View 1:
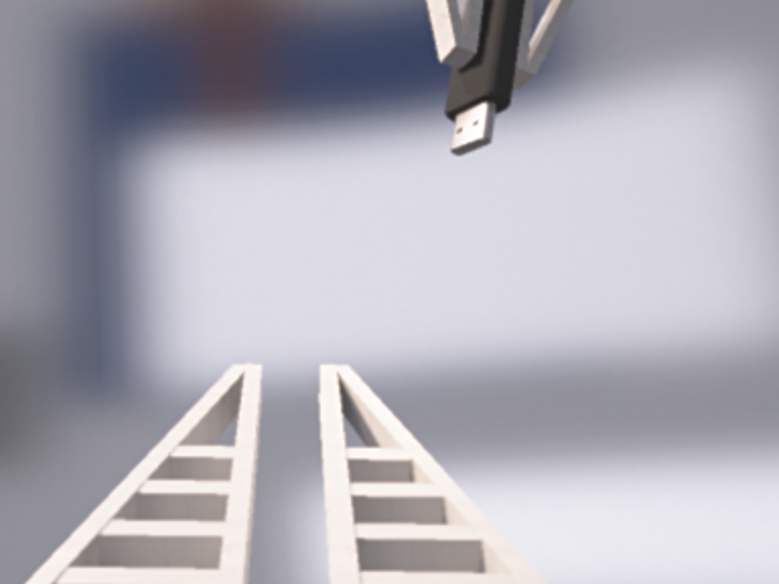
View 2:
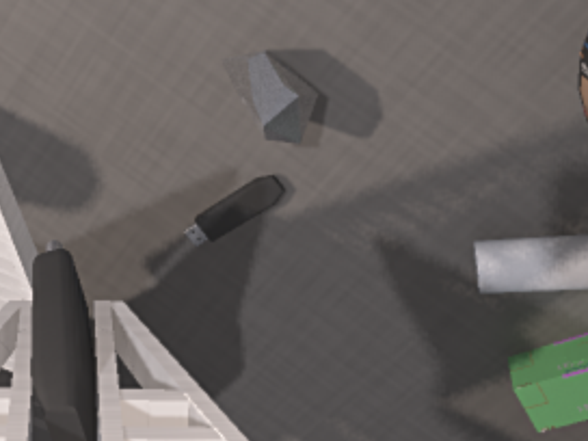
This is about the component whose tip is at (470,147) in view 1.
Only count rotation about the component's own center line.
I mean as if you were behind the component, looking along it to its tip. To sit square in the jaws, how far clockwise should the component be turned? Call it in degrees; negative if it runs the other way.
17
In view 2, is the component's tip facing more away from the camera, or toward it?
away
